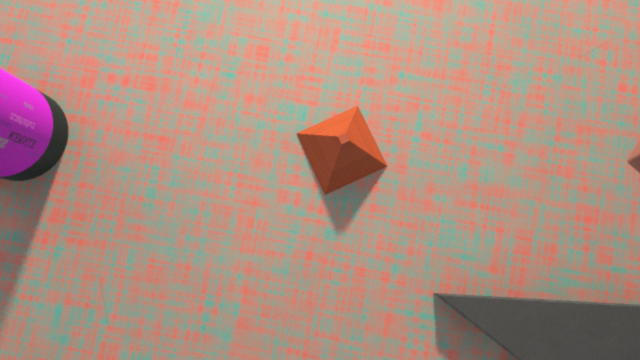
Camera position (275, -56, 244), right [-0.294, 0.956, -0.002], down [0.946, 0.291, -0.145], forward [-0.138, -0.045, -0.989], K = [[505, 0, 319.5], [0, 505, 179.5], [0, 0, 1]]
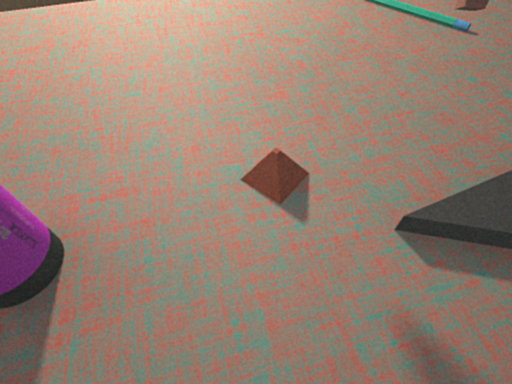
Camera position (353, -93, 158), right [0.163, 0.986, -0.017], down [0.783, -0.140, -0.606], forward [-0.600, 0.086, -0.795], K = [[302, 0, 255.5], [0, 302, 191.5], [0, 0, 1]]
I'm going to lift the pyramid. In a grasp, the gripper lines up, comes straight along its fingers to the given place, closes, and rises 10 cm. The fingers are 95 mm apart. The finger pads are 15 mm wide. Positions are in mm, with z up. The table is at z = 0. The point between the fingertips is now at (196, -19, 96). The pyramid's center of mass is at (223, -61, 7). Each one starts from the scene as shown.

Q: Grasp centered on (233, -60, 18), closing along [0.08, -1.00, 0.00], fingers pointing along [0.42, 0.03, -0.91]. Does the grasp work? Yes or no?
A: No

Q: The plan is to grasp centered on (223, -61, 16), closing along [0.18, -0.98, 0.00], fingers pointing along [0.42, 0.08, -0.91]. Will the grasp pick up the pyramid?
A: No
